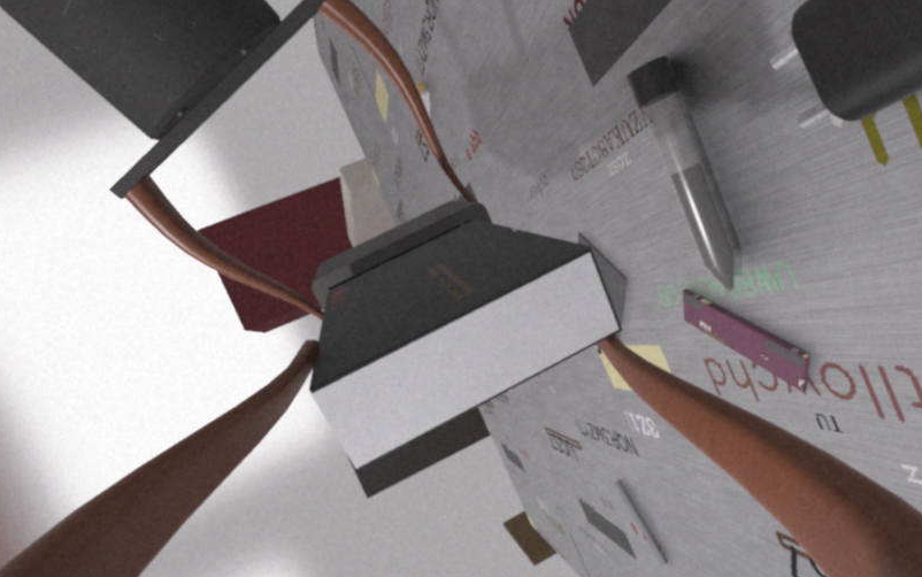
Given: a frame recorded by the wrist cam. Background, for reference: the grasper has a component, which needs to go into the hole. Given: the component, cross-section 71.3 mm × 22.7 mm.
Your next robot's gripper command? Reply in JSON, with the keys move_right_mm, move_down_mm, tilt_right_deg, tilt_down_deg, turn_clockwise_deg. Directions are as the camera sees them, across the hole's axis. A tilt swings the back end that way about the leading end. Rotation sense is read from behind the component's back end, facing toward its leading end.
{"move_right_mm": 0.3, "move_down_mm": 0.4, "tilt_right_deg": 0, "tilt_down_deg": 0, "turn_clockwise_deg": 0}

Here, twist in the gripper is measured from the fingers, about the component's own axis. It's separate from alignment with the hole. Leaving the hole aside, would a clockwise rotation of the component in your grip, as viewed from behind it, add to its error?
No
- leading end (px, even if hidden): (414, 277)
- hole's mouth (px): (412, 275)
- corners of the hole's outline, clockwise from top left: (328, 288), (471, 218), (491, 263), (353, 333)
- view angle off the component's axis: 11°
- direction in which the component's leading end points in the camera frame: [-0.24, -0.22, 0.95]
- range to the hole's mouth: 25.1 cm
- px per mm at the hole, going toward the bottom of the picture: 2.2

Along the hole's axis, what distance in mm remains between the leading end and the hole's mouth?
Can't tell exactly from nearly end-on: about 0 to 20 mm. A look from the side would help.
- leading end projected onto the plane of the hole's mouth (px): (412, 274)
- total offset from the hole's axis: 0 mm
